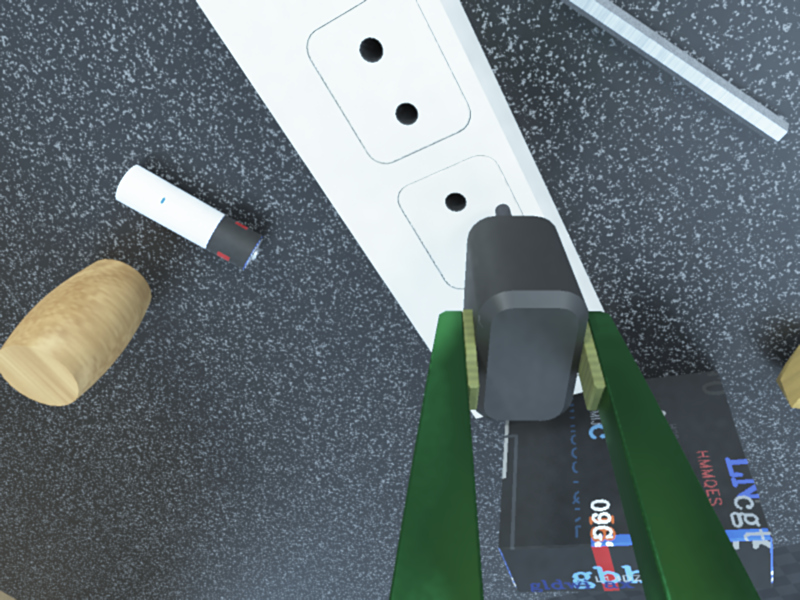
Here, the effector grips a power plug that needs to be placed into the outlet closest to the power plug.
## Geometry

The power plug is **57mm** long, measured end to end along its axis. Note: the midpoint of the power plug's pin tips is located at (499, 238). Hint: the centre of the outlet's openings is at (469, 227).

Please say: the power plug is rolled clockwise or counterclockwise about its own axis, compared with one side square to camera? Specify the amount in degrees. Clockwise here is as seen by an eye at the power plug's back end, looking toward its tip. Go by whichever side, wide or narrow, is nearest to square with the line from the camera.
15° clockwise

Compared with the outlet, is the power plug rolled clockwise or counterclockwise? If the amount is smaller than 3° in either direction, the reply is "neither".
Clockwise

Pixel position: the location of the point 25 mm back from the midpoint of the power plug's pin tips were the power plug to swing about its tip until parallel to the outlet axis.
(494, 289)

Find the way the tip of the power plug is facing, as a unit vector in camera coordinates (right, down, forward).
[0.00, -0.56, 0.83]

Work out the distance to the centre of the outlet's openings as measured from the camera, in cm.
19.1 cm

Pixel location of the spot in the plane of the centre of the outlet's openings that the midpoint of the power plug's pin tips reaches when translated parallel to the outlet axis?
(500, 227)

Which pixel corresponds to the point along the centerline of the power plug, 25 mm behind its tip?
(510, 285)

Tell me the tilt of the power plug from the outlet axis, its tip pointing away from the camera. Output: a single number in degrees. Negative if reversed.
3

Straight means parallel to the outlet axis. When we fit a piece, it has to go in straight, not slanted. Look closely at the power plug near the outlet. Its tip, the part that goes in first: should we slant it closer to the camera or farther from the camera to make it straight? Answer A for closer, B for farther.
A

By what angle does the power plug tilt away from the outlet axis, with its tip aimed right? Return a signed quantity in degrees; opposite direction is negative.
-9

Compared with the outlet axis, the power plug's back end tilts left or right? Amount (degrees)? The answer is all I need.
9° right

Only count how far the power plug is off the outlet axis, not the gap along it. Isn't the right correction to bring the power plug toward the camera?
No

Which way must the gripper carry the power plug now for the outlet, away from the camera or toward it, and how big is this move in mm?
Away from the camera, 1.2 mm.
